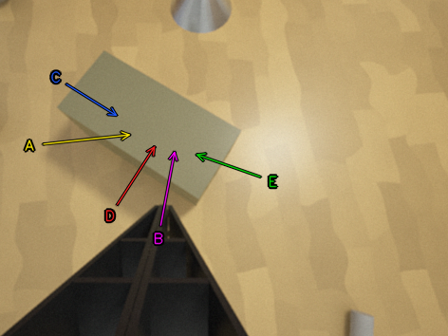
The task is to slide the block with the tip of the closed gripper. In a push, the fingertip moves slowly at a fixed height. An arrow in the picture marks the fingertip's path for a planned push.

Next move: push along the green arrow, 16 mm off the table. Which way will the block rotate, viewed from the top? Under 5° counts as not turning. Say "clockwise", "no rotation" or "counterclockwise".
no rotation
